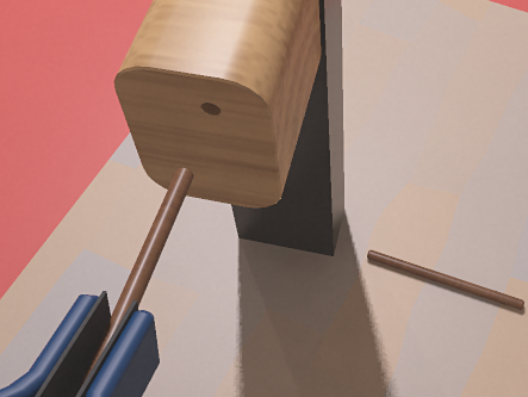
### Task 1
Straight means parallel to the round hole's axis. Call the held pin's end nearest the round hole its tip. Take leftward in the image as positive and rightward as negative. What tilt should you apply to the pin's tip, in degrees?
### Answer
2.4°

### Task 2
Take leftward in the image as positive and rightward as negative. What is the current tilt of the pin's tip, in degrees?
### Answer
-2.4°

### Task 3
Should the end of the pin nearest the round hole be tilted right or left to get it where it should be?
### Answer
left

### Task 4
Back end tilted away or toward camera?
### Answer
toward

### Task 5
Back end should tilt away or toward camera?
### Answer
away

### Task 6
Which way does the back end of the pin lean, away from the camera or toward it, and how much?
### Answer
Toward the camera, 7.3 degrees.

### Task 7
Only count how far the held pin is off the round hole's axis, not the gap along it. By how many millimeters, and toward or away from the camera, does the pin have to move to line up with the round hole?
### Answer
4 mm toward the camera.
